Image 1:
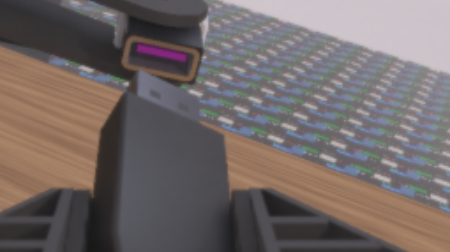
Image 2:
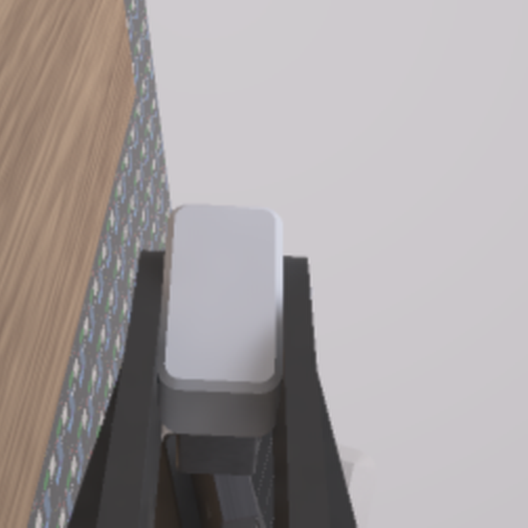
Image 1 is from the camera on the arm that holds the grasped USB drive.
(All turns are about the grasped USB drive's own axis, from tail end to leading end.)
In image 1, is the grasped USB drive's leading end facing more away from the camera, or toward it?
Away
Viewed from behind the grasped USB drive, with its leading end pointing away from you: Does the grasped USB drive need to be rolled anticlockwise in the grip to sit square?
Yes
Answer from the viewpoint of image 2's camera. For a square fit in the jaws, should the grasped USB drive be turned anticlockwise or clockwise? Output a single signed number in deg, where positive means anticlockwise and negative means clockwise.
-28
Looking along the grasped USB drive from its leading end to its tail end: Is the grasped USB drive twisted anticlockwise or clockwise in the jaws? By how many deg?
Anticlockwise, 28°
